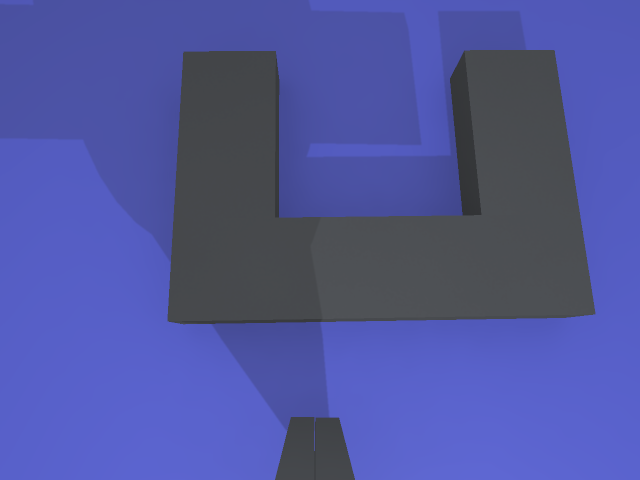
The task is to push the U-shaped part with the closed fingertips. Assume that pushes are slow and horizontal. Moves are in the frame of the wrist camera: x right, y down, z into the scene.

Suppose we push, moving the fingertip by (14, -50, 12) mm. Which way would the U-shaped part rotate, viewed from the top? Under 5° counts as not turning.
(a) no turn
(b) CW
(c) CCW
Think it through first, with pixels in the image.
The push goes from (314, 438) to (367, 233).
In the image, it goes mostly up.
The center of mass is at (374, 206).
The push's line passes through the center of mass.
Pushing up, through the center of mass, slides it with almost no turn.
Answer: a
